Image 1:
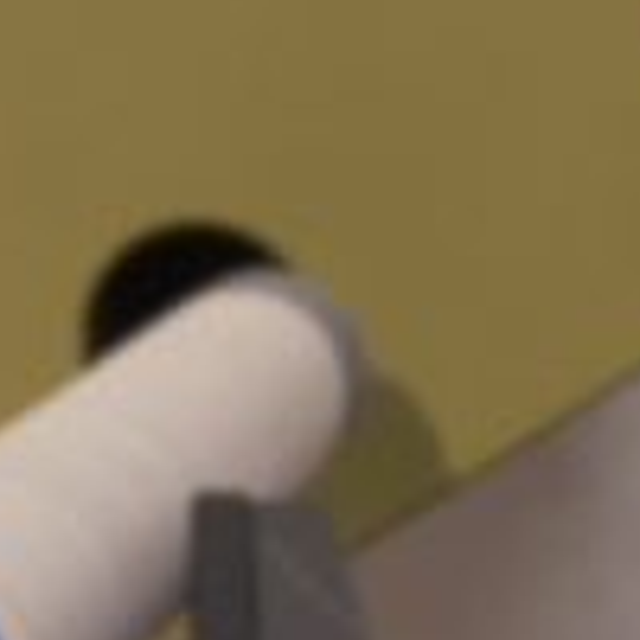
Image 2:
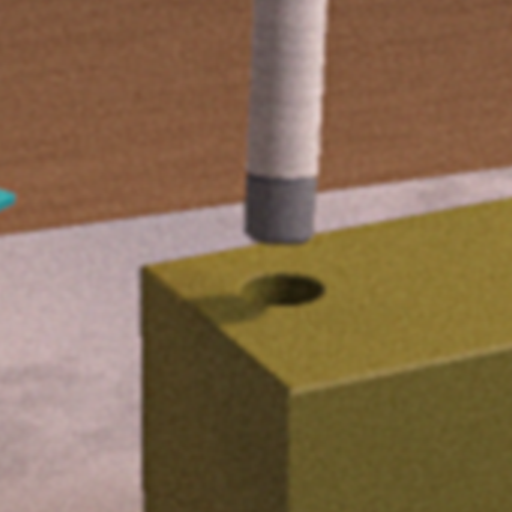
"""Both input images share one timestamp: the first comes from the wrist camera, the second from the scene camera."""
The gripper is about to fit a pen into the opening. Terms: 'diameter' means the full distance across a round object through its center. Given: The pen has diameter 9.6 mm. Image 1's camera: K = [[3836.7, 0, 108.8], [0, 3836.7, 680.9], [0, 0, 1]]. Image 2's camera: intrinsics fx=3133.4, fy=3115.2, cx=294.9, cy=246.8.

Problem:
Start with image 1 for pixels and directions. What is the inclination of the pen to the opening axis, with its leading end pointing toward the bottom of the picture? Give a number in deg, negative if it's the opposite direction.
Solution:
1
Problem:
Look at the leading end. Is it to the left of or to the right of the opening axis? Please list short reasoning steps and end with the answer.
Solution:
Leading end at [272, 368], opening at [197, 339]
Gap along the axis ≈ 8.7 mm
Pushed straight in, it lands at [265, 342]
Its miss has a component of 68.5 px to the right
Scale that way ≈ 19.76 px/mm
Offset = 68.5 / 19.76 = 3.5 mm
Answer: Right
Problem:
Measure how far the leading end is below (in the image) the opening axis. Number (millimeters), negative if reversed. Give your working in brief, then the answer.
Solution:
Leading end at [272, 368], opening at [197, 339]
Gap along the axis ≈ 8.7 mm
Pushed straight in, it lands at [265, 342]
Its miss has a component of 2.9 px toward the bottom of the picture
Scale that way ≈ 19.62 px/mm
Offset = 2.9 / 19.62 = 0.1 mm
Answer: 0.1
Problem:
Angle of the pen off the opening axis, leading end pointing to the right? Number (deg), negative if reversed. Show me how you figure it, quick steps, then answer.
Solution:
Leading end at [272, 368]
50 mm back along its center line: [57, 555]
If it were straight, that would be at [330, 586]
The difference has a component of 272.6 px to the left
At about 27.91 px/mm, that's 272.6 / 27.91 = 9.8 mm
Its rear end leans asin(9.8 / 50) = 11° that way, so its leading end points to the right
Answer: 11
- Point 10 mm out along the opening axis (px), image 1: [201, 370]
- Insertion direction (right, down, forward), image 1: [0.00, -0.23, 0.97]
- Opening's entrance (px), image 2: [281, 289]
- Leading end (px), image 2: [278, 240]
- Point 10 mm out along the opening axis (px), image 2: [282, 221]
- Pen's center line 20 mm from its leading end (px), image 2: [285, 94]
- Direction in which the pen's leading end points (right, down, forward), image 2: [-0.05, 0.98, 0.20]
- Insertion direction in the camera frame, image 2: [-0.01, 0.92, 0.39]
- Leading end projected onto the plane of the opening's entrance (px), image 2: [277, 299]
